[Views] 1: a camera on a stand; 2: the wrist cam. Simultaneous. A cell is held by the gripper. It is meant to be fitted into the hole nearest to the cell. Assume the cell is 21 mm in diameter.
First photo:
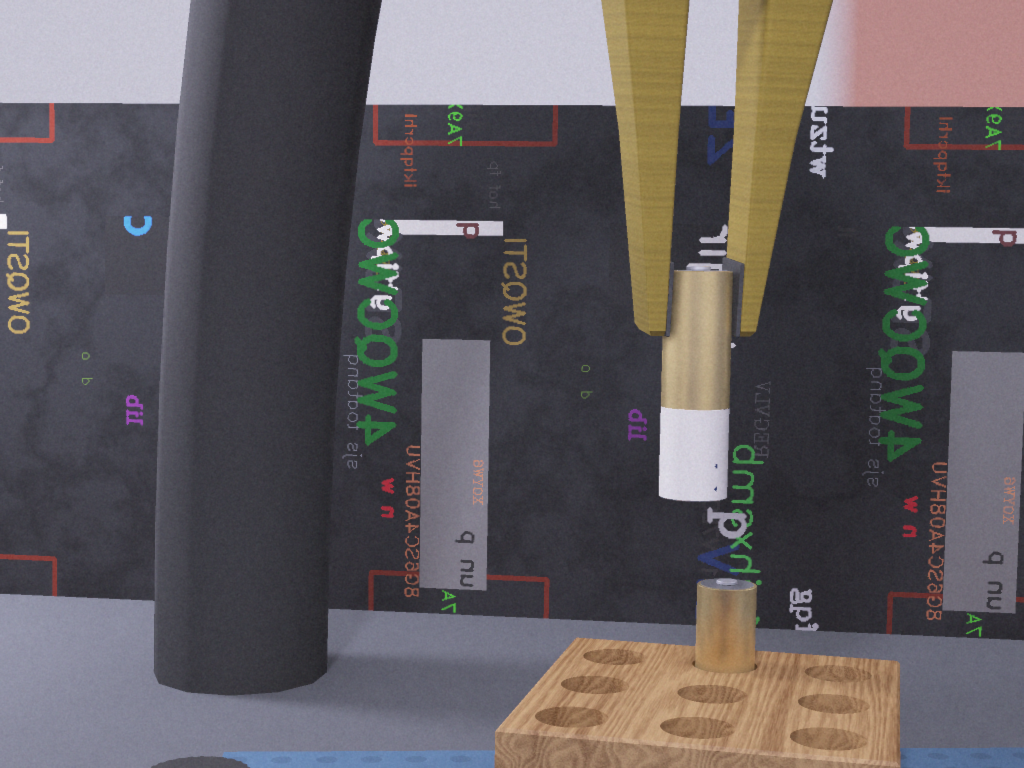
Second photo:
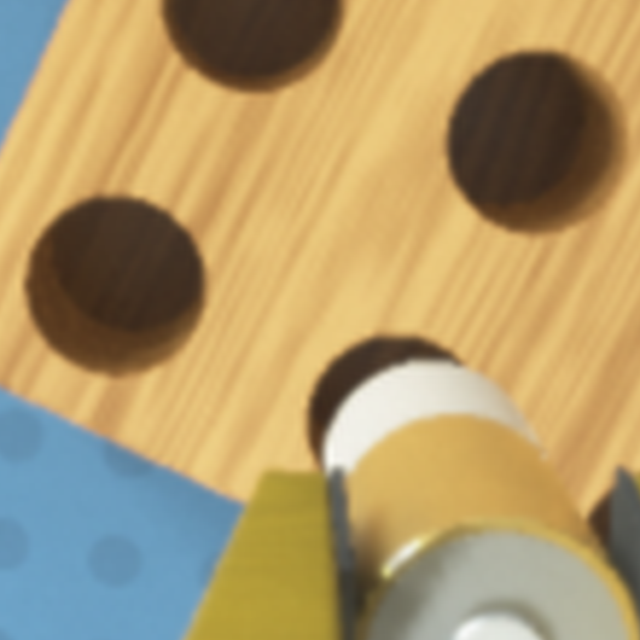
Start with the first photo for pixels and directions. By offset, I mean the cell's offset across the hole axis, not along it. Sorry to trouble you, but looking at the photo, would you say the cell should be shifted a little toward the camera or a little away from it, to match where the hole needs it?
toward

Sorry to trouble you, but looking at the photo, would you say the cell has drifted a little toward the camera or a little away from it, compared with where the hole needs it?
away

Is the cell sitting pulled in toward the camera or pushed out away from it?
Pushed out away from the camera, 7.9 mm.

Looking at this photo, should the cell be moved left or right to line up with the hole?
It should be moved right.

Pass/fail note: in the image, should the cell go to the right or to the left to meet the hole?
To the right
